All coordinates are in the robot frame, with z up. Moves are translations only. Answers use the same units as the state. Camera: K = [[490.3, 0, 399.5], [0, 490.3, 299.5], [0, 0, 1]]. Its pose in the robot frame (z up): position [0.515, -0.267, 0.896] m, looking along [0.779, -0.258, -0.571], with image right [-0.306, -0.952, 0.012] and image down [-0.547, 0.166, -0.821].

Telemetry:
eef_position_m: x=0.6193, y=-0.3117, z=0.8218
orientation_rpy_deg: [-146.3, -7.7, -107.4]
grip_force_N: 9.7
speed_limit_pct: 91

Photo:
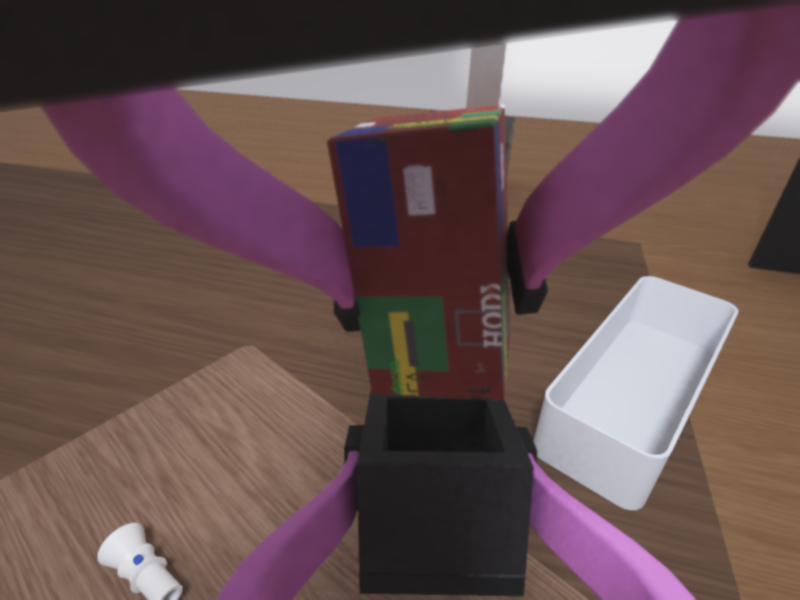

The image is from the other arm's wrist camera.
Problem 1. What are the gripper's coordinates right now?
x=0.6193, y=-0.3117, z=0.8218

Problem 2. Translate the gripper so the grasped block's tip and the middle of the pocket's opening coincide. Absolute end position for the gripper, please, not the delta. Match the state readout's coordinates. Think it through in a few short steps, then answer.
Now at x=0.6193, y=-0.3117, z=0.8218
Move by x=0.0023, y=-0.0006, z=-0.0289
x: 0.6193 + 0.0023 = 0.6216
y: -0.3117 - 0.0006 = -0.3123
z: 0.8218 - 0.0289 = 0.7929
Answer: x=0.6216, y=-0.3123, z=0.7929

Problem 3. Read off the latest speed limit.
91%
